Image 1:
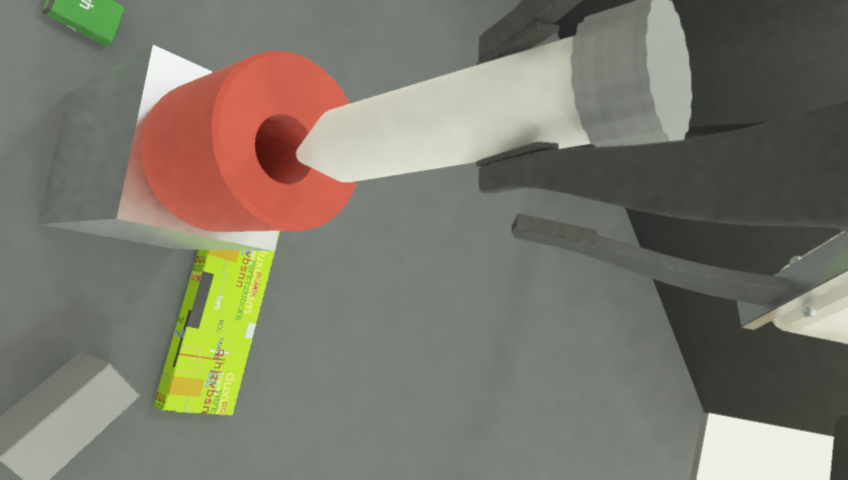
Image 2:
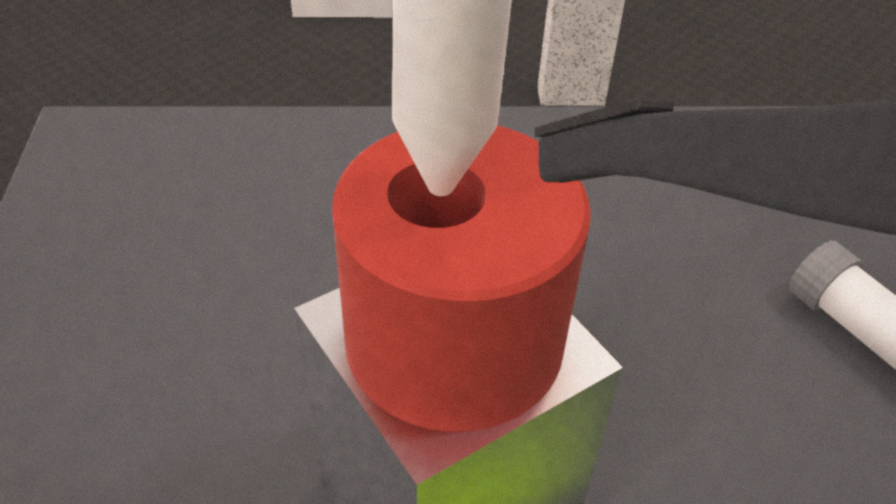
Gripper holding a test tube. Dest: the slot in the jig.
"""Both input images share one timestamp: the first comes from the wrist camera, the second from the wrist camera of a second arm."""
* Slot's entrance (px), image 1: (285, 149)
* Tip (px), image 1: (303, 154)
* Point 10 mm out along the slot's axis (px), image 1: (303, 145)
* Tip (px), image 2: (440, 187)
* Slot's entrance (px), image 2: (436, 193)
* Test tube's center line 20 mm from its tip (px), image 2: (444, 119)
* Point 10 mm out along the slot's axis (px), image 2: (437, 161)
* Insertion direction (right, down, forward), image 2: [-0.03, 0.69, 0.73]
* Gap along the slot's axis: 5.3 mm
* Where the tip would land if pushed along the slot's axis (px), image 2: (440, 204)
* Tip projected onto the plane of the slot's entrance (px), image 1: (294, 156)
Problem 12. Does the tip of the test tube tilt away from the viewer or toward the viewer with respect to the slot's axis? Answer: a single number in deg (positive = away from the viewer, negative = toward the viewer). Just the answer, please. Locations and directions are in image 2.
-1.5
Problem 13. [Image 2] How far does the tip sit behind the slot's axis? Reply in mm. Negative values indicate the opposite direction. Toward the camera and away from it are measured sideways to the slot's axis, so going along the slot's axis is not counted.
-3.9
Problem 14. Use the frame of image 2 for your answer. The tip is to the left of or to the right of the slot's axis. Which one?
Right
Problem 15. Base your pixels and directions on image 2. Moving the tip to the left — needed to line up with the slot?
Yes
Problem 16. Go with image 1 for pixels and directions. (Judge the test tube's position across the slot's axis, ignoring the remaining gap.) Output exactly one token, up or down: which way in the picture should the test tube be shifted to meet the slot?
up
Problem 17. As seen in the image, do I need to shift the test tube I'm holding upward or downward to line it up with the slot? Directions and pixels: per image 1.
upward
